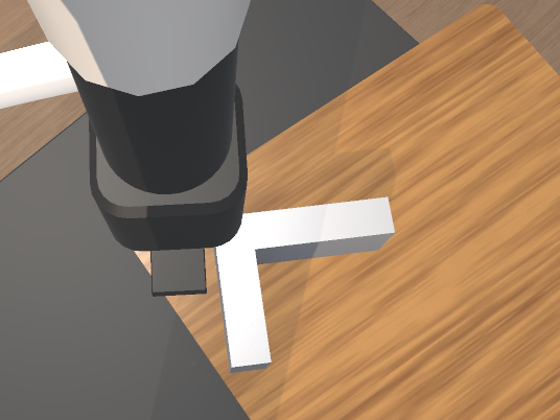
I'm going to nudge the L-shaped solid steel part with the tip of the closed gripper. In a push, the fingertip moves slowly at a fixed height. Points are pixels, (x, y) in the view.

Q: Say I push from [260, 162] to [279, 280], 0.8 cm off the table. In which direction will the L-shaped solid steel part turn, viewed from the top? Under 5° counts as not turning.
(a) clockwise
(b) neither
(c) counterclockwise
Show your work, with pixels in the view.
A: In the view, it goes mostly down.
The center of mass is at [277, 264].
The push's line passes through the center of mass.
Pushing down, through the center of mass, slides it with almost no turn.
Answer: b
